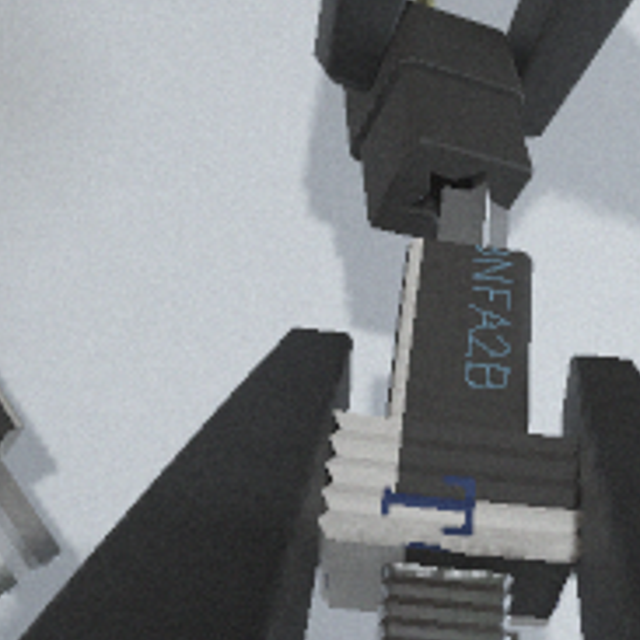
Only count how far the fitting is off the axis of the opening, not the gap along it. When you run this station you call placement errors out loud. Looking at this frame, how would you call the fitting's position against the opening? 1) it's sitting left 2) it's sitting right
2
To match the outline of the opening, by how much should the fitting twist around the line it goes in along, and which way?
Clockwise, 20°.
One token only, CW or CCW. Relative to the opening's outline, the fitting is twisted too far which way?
CCW
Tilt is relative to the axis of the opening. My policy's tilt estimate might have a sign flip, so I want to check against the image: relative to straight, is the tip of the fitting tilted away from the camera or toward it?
The tip is tilted away from the camera.
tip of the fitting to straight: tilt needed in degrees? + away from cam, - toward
-2°
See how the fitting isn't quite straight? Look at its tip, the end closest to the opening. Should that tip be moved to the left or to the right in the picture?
Left
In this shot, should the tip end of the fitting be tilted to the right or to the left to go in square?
It should be tilted to the left.
